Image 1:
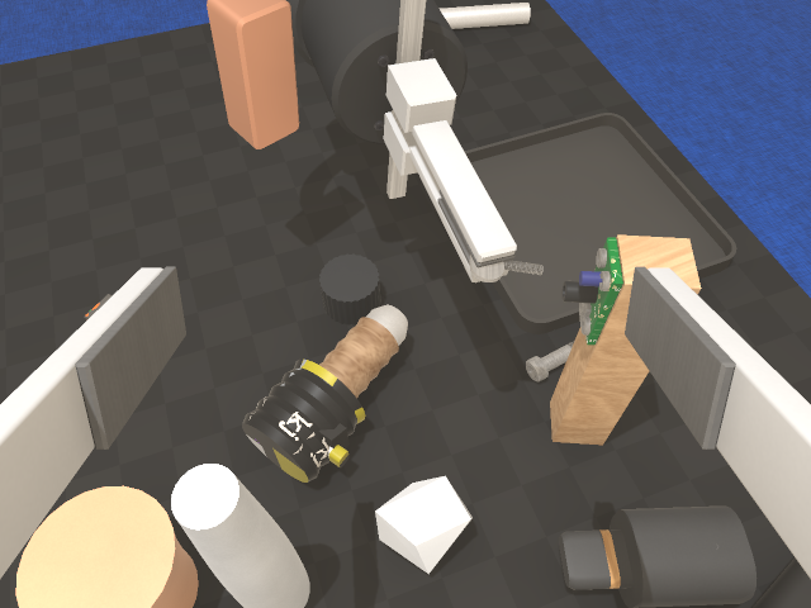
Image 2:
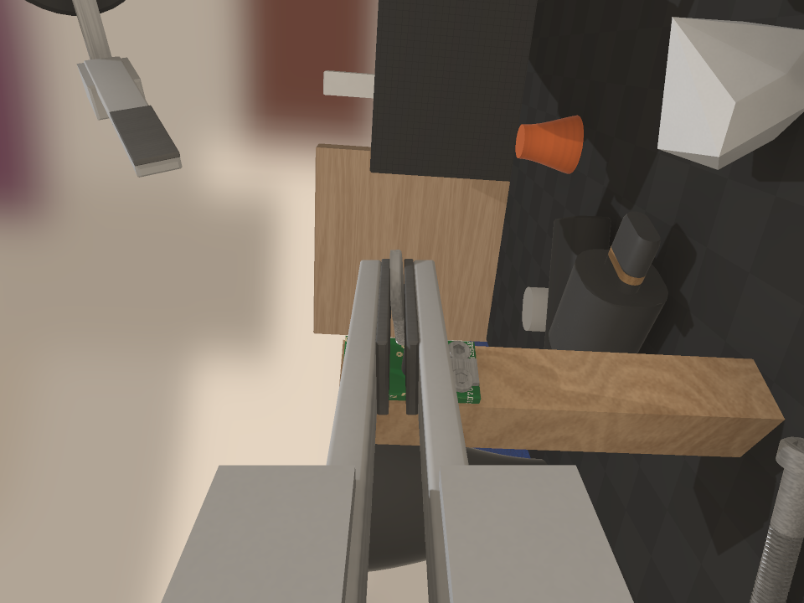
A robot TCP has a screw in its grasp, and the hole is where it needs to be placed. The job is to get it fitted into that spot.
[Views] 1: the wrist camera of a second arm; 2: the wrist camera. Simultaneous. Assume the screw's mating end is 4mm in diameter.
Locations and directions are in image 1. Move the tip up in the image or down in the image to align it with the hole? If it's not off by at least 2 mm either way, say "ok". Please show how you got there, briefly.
Tip at (541, 270), hole at (563, 291)
Gap along the axis ≈ 8.7 mm
Pushed straight in, it lands at (565, 271)
Its miss has a component of 19.8 px up in the image
Scale that way ≈ 2.74 px/mm
Offset = 19.8 / 2.74 = 7.2 mm
Answer: Down
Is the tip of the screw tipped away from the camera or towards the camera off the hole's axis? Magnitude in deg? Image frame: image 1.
Away, 7°
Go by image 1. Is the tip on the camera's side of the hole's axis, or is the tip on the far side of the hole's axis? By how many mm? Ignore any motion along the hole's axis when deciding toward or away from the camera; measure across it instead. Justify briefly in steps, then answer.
Image 1: tip at (541, 270), hole at (563, 291)
Image 2: tip at (403, 339), hole at (419, 344)
Let g be the gap along the axis, d the offset away from image 1's camera, and s the offset downward in image 1
s ≈ -7.2 mm
In image 1 it looks 8.4 mm out along the axis: 0.98 g + 0.19 d = 8.4
In image 2 it looks -4.2 mm across the axis (right is positive): 0.88 d + 0.47 s = -4.2
Solving: g = 8.8 mm, d = -0.9 mm
Answer: Camera's side, 0.9 mm
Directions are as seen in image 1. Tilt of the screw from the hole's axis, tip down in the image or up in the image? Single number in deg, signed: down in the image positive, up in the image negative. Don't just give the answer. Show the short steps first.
Tip at (541, 270)
20 mm back along its center line: (488, 262)
If it were straight, that would be at (486, 267)
The difference has a component of 5.0 px up in the image
At about 2.75 px/mm, that's 5.0 / 2.75 = 1.8 mm
Its tail end leans asin(1.8 / 20) = 5° that way, so its tip points down in the image
Answer: 5
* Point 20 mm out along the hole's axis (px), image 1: (509, 288)
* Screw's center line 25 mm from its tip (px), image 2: (395, 270)
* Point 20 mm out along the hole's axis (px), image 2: (427, 296)
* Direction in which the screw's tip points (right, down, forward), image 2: [0.07, 0.67, 0.74]
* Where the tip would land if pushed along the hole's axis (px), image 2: (400, 359)
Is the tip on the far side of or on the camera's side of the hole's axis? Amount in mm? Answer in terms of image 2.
Camera's side, 5.9 mm
